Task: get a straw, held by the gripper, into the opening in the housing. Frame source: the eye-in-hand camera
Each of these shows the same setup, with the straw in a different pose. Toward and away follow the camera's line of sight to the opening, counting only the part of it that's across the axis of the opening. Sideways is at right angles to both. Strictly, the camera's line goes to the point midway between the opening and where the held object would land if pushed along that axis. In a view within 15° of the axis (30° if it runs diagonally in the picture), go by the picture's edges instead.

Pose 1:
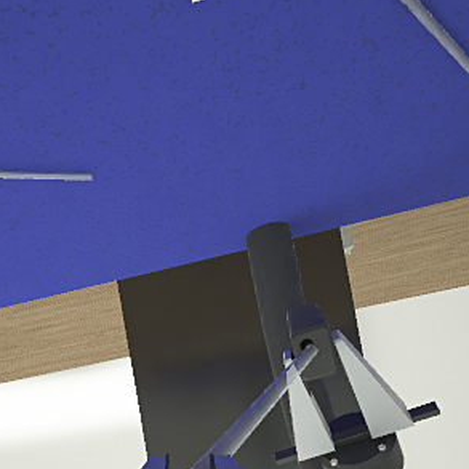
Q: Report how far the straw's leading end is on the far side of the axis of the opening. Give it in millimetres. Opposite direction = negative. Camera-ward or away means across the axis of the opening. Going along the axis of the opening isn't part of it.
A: 3
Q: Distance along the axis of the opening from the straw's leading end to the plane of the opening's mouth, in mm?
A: Unclear at this size: about 0 to 10 mm. A closer look would help.

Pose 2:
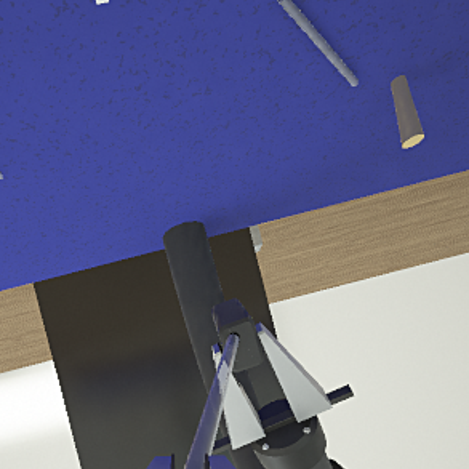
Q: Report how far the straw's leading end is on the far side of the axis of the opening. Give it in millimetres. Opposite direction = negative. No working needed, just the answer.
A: -1
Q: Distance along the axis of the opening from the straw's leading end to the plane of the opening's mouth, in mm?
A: Unclear at this size: about 0 to 12 mm. A closer look would help.

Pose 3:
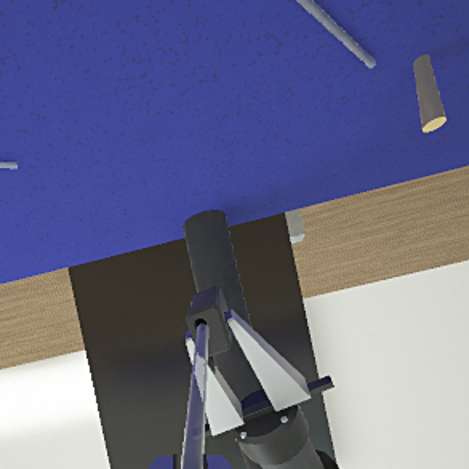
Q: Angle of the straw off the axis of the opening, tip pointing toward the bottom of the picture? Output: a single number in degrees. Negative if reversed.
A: -3
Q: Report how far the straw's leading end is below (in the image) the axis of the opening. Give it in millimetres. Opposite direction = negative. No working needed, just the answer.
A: 0
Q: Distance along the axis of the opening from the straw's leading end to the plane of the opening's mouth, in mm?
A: Unclear from nearly end-on: about 0 to 19 mm. A side view would help.

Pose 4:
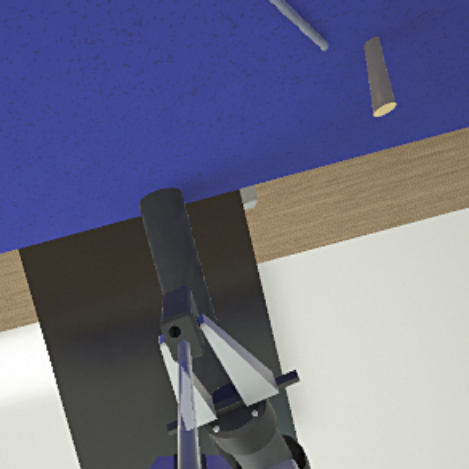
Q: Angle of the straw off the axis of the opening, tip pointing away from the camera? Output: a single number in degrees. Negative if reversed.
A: 5
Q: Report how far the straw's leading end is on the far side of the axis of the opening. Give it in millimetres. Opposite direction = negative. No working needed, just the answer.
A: 3
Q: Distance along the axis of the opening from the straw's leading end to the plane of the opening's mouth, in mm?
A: Unclear at this size: about 0 to 25 mm. A closer look would help.

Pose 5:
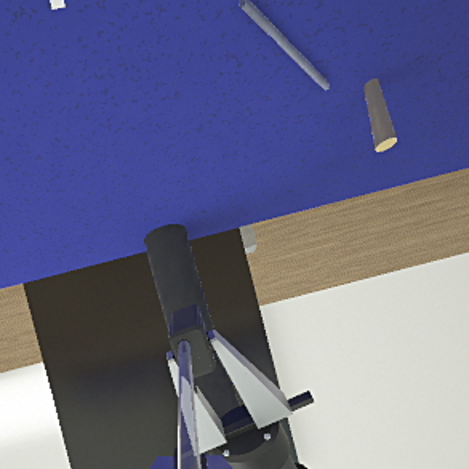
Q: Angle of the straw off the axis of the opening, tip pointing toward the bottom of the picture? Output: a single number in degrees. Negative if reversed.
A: 0
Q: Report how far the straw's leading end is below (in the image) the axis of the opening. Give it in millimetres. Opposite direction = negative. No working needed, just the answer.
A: 0
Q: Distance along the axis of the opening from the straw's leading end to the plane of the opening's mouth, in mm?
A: Unclear from nearly end-on: about 0 to 6 mm. A side view would help.
